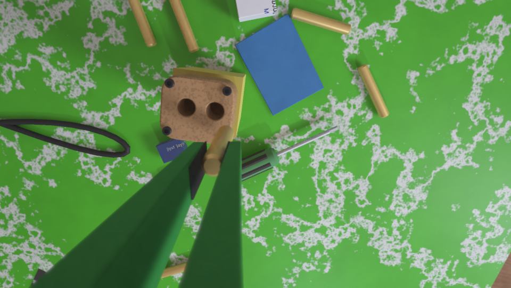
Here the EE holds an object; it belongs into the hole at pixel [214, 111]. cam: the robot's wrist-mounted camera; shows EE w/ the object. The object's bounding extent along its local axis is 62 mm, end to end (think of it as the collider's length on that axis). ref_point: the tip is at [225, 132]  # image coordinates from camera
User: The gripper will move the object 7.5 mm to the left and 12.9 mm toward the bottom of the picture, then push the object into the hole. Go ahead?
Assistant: Not yet. That move goes the wrong way. Move the object 7.5 mm to the left and 12.9 mm toward the top of the picture. Then push it straight in.
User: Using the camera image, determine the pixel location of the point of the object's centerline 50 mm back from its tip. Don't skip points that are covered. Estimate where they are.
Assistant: [216, 157]
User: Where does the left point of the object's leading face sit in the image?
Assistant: [220, 132]
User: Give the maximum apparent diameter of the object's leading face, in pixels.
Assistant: 12 px
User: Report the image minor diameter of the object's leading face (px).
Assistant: 11 px
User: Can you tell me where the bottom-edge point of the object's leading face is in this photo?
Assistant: [226, 138]
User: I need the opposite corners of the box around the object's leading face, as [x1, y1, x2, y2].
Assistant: [220, 127, 231, 138]
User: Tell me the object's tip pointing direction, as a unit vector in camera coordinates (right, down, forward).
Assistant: [-0.01, -0.27, 0.96]
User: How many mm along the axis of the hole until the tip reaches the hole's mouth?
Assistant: Can't tell exactly when looking along the axis: about 0 to 17 mm. A side view would settle it.
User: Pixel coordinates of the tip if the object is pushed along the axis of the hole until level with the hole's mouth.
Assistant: [226, 130]
